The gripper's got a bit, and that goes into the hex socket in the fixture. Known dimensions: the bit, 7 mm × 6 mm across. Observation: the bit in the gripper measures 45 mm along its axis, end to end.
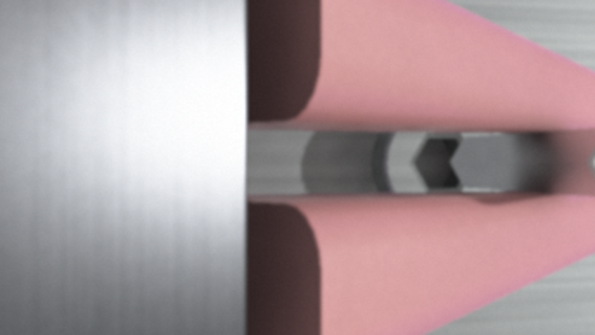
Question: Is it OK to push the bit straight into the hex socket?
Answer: Yes. It's lined up and straight, so slide it straight in.
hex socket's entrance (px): [443, 163]
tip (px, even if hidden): [477, 162]
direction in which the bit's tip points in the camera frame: [-0.35, 0.00, 0.94]
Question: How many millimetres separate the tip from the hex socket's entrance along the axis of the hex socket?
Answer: Can't tell exactly when looking along the axis: roughly 7 to 24 mm. A side view would help.
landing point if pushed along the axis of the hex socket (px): [442, 162]
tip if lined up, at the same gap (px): [478, 163]
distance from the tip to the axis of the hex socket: 0.2 mm
